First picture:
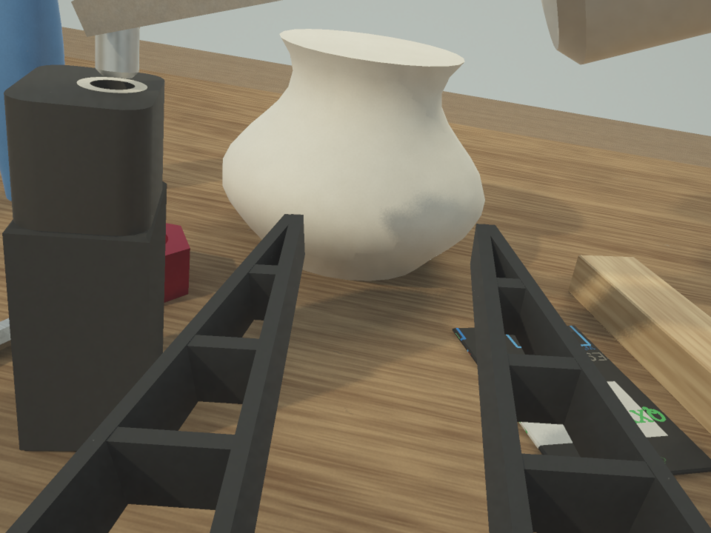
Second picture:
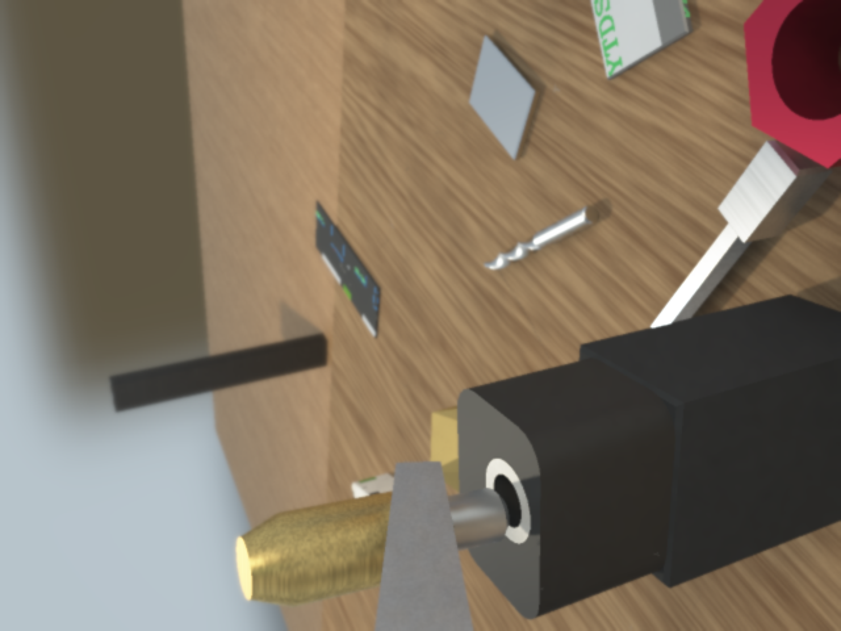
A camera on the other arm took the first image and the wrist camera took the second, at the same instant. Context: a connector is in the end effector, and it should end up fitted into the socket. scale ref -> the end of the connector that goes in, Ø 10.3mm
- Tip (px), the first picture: (117, 76)
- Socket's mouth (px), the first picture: (112, 84)
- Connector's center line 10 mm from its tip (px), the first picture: (117, 34)
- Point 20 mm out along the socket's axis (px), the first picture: (111, 0)
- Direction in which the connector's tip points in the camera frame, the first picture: [-0.12, 0.94, 0.32]
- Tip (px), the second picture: (499, 513)
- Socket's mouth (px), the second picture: (507, 500)
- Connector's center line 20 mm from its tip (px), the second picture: (405, 533)
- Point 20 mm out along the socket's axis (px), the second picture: (414, 529)
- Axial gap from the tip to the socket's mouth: 2.5 mm
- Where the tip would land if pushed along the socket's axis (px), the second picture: (510, 509)
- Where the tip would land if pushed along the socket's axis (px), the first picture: (117, 86)
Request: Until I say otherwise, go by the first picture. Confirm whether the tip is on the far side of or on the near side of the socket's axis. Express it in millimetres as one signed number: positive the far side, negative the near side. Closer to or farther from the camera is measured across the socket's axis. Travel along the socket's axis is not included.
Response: -1.5
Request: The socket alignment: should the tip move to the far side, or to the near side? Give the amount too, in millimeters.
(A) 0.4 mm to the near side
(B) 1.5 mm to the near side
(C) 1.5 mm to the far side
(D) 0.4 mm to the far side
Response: C
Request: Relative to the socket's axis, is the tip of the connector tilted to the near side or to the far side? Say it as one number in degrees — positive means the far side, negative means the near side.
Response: -6
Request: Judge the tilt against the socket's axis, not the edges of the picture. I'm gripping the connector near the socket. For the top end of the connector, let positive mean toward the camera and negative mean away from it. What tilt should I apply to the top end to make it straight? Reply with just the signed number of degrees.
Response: 6
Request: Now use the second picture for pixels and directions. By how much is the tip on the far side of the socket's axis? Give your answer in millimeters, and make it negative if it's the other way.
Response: -0.3
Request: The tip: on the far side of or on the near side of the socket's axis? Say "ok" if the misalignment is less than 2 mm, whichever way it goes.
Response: ok
